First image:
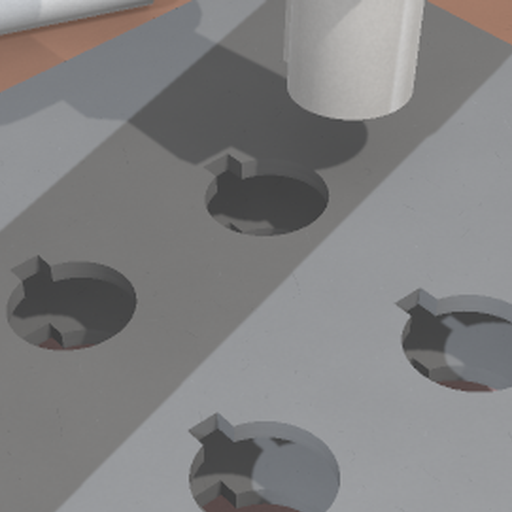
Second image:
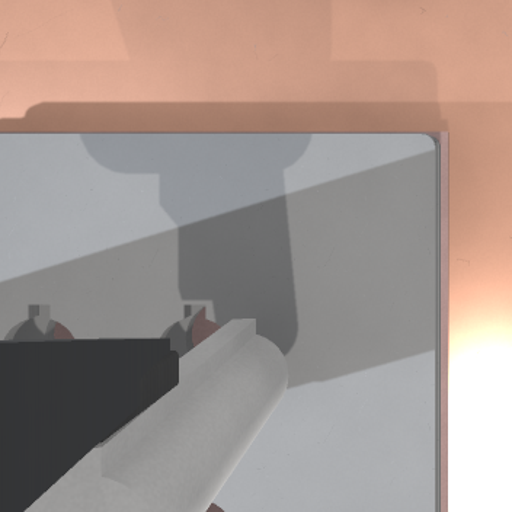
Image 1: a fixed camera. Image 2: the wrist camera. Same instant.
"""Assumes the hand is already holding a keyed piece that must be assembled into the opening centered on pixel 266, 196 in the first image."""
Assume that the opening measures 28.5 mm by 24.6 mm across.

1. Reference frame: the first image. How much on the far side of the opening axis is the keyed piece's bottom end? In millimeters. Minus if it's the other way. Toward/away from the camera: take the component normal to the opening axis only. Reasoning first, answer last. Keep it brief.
The first image: tip at [349, 86], opening at [266, 196]
The second image: tip at [243, 376], opening at [194, 357]
Let g be the gap along the axis, d the offset away from the first image's camera, and s the offset to the right in the first image
s ≈ 15.8 mm
In the first image it looks 20.7 mm out along the axis: 0.79 g + 0.61 d - 0.02 s = 20.7
In the second image it looks -6.8 mm out along the axis: 0.53 g - 0.83 d - 0.18 s = -6.8
Solving: g = 15.4 mm, d = 14.6 mm
Final answer: 14.6
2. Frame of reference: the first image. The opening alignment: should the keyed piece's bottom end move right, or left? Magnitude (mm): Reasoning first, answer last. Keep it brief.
Tip at [349, 86], opening at [266, 196]
Gap along the axis ≈ 15.3 mm
Pushed straight in, it lands at [346, 151]
Its miss has a component of 79.1 px right
Scale that way ≈ 5.02 px/mm
Offset = 79.1 / 5.02 = 15.8 mm
Final answer: 15.8 mm left
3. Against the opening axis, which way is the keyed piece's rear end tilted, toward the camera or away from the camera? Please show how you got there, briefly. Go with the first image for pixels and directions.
Tip at [349, 86]
10 mm back along its center line: [353, 39]
If it were straight, that would be at [351, 41]
The difference has a component of 1.7 px away from the camera
At about 2.9 px/mm, that's 1.7 / 2.9 = 0.6 mm
Its rear end leans asin(0.6 / 10) = 3° that way, so its tip points toward the camera
Final answer: away
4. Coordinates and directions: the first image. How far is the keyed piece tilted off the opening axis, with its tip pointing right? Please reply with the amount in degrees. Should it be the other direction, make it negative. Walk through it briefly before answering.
Tip at [349, 86]
10 mm back along its center line: [353, 39]
If it were straight, that would be at [351, 41]
The difference has a component of 2.1 px right
At about 5.34 px/mm, that's 2.1 / 5.34 = 0.4 mm
Its rear end leans asin(0.4 / 10) = 2° that way, so its tip points left
Final answer: -2
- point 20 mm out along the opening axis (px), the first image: [266, 110]
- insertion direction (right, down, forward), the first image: [0.09, 0.66, 0.74]
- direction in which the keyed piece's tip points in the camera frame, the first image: [0.04, 0.70, 0.71]
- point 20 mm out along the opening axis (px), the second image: [157, 384]
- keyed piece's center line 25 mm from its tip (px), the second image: [206, 417]
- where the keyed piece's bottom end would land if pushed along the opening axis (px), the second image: [264, 357]
